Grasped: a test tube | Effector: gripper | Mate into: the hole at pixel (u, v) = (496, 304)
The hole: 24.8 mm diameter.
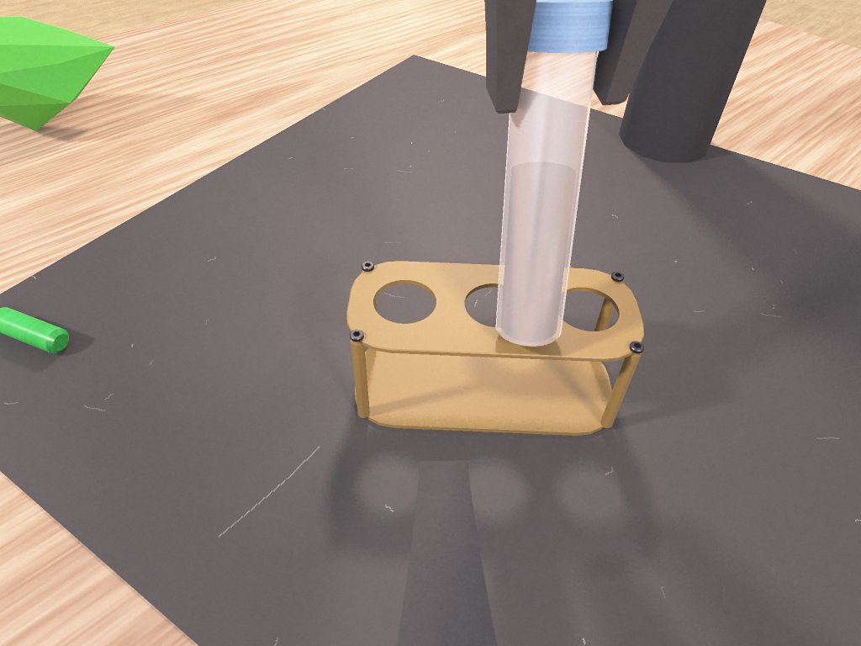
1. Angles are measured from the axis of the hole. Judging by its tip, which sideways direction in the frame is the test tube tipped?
Right

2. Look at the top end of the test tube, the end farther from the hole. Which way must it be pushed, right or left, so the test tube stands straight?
Right
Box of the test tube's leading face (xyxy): [498, 315, 557, 346]
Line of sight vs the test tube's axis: 59°

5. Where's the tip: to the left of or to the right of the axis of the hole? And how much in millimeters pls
Right, 13.5 mm

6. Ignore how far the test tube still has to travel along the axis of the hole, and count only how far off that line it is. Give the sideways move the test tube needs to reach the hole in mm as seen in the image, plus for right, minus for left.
-13.5 mm
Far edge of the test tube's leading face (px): (530, 316)
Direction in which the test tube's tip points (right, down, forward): [0.00, 0.86, 0.51]
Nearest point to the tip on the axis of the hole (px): (497, 295)
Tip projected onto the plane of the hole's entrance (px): (526, 339)
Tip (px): (528, 330)
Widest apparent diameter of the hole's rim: 63 px
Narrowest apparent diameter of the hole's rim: 44 px

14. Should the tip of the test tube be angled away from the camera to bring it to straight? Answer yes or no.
yes

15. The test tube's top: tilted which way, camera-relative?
Away from the camera.

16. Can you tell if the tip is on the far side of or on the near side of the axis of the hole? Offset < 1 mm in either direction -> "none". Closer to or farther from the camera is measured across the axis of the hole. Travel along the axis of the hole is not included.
Near side

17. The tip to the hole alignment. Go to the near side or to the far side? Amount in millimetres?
Far side, 15.7 mm
